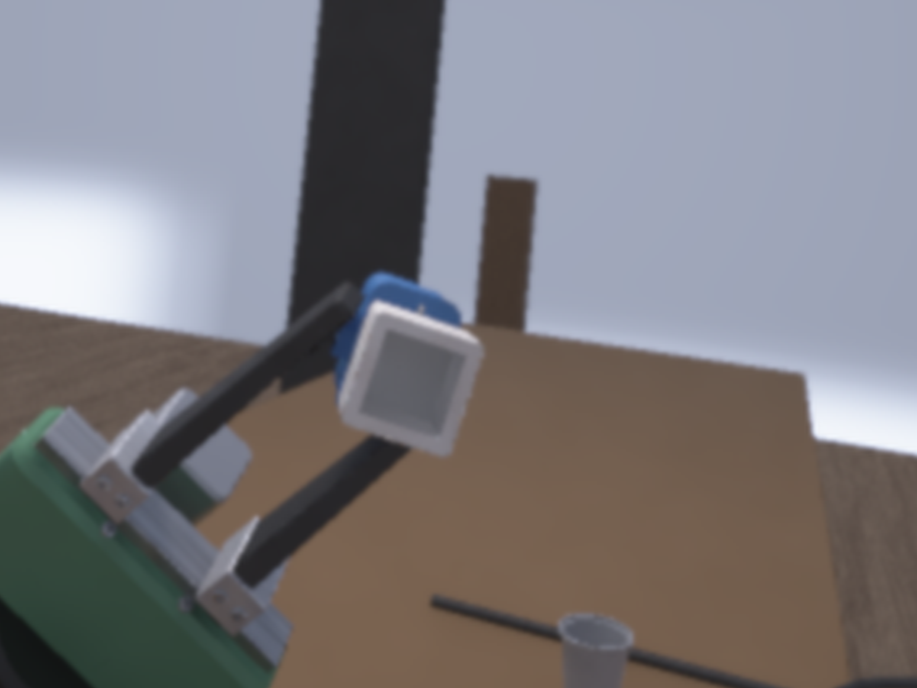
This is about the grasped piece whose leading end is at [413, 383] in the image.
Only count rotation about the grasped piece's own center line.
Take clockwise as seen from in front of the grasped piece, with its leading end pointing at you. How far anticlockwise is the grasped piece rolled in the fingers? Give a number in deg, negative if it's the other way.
+26
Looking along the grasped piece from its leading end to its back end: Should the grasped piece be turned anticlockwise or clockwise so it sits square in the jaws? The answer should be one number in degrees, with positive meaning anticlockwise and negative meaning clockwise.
-26
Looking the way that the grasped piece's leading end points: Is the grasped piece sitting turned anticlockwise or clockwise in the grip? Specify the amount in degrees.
26° clockwise
